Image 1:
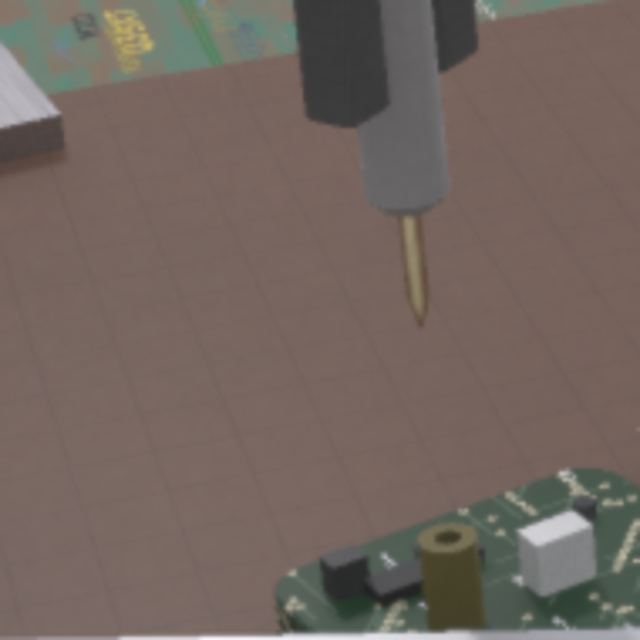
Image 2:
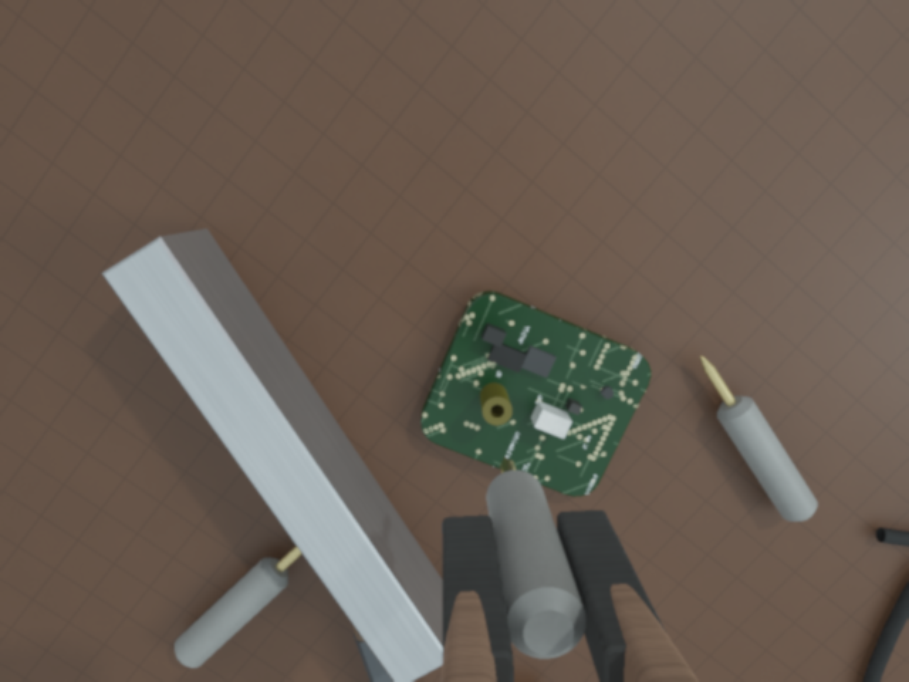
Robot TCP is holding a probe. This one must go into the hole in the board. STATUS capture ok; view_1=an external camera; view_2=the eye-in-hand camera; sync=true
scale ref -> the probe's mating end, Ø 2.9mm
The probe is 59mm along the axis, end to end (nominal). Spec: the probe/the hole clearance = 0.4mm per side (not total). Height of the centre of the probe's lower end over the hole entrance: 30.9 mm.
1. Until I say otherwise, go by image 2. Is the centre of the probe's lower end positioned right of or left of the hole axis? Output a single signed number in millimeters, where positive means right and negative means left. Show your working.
Leading end at x=505, y=457, hole at x=497, y=411
Gap along the axis ≈ 30.9 mm
Pushed straight in, it lands at x=493, y=411
Its miss has a component of 3.3 px left
Scale that way ≈ 3.88 px/mm
Offset = 3.3 / 3.88 = 0.9 mm
=> -0.9
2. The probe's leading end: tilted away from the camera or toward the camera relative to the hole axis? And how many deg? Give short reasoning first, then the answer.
Leading end at x=505, y=457
50 mm back along its center line: x=538, y=593
If it were straight, that would be at x=538, y=595
The difference has a component of 1.6 px toward the camera
At about 6.28 px/mm, that's 1.6 / 6.28 = 0.3 mm
Its tail end leans asin(0.3 / 50) = 0° that way
=> 0°
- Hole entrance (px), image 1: x=447, y=537
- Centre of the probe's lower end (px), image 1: x=421, y=328
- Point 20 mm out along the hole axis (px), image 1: x=433, y=401
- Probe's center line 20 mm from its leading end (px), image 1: x=406, y=183
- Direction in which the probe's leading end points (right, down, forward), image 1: [0.06, 0.90, 0.42]
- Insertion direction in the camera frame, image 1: [0.06, 0.90, 0.42]
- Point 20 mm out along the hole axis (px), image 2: x=504, y=439
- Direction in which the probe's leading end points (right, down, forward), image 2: [-0.02, -0.22, 0.98]
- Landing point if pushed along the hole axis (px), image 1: x=443, y=540
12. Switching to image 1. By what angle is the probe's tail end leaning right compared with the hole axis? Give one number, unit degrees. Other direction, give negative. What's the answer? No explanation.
0
